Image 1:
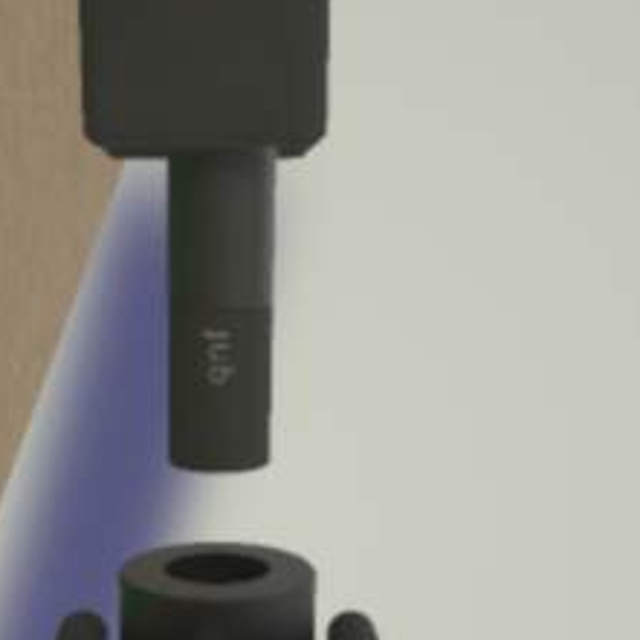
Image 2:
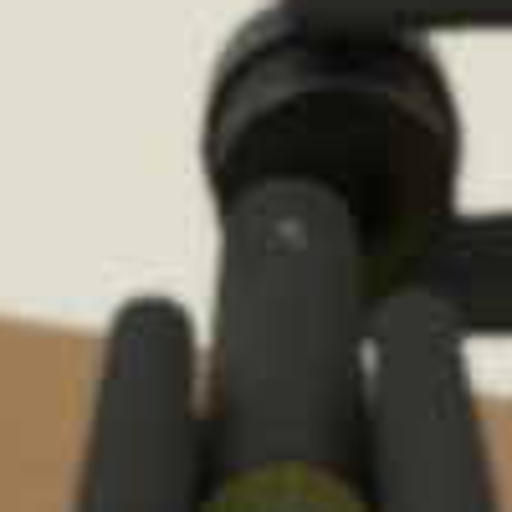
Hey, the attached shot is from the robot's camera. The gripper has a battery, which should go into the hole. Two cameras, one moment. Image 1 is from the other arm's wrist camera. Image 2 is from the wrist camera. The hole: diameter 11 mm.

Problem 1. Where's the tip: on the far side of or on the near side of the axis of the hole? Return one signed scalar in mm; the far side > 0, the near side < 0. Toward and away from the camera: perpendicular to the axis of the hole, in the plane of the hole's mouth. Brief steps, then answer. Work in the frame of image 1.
Image 1: tip at (219, 464), hole at (217, 567)
Image 2: tip at (288, 241), hole at (336, 197)
Let g be the gap along the axis, d the offset away from image 1's camera, and s the offset to the right in image 1
s ≈ 0.2 mm
In image 1 it looks 10.6 mm out along the axis: 0.95 g + 0.3 d = 10.6
In image 2 it looks -3.9 mm across the axis (right is positive): -1.0 d + 0.07 s = -3.9
Solving: g = 9.9 mm, d = 3.9 mm
Final answer: 3.9

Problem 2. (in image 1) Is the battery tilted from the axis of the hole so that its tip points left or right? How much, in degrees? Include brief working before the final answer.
Tip at (219, 464)
30 mm back along its center line: (221, 157)
If it were straight, that would be at (219, 157)
The difference has a component of 1.9 px right
At about 10.49 px/mm, that's 1.9 / 10.49 = 0.2 mm
Its back end leans asin(0.2 / 30) = 0° that way
Final answer: 0°

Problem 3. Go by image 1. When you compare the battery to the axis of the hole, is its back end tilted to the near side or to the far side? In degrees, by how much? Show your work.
If it were straight, the battery would be seen about 78° from end-on
It's seen about 79° from end-on
Its back end leans 79 - 78 = 1° to the far side, so its tip points to the near side
Final answer: 1° to the far side

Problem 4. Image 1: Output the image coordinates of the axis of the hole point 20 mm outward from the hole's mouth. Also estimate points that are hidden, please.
(217, 370)

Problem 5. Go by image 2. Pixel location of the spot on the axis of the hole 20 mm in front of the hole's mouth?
(343, 296)

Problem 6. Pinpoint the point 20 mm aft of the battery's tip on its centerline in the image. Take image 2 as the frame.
(287, 352)

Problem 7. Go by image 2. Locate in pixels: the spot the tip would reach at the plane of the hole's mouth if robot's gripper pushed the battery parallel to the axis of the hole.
(288, 195)

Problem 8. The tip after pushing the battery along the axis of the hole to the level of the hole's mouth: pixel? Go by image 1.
(219, 556)
